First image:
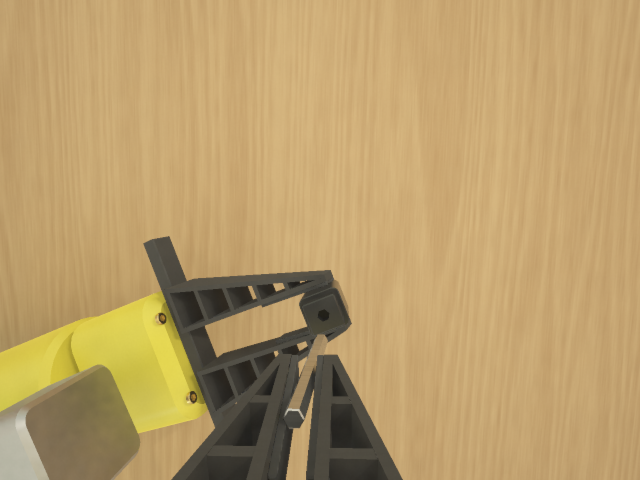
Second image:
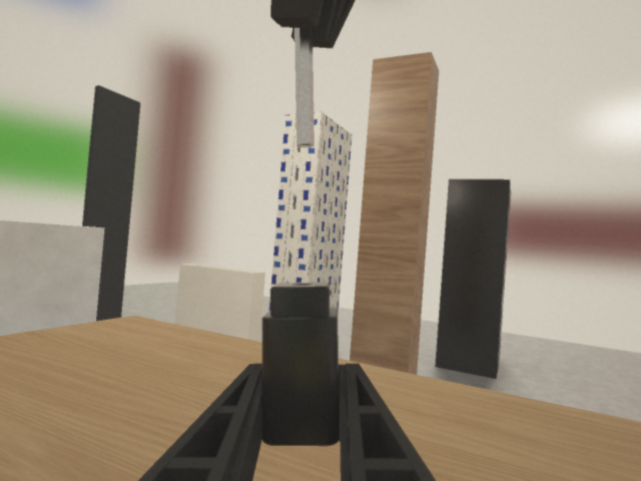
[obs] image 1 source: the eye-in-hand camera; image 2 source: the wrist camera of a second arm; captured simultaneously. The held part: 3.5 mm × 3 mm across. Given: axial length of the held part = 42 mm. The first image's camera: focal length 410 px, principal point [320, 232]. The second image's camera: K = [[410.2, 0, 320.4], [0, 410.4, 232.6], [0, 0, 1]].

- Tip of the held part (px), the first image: [321, 340]
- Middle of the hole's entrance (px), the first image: [323, 315]
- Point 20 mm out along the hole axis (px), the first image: [320, 330]
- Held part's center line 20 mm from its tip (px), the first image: [311, 367]
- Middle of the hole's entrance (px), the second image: [301, 284]
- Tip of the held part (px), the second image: [305, 146]
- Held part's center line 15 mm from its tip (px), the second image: [304, 69]
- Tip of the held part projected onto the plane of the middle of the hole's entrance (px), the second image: [306, 284]
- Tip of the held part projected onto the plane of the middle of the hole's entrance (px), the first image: [325, 318]
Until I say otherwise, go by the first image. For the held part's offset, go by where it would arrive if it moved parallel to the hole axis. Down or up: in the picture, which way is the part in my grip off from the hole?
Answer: down
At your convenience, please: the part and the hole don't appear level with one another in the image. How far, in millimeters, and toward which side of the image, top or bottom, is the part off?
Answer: Toward the bottom, 0.8 mm
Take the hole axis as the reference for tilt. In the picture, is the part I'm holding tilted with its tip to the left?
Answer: No
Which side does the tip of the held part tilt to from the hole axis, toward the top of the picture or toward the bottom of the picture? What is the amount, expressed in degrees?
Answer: 1° up
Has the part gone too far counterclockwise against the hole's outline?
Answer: No
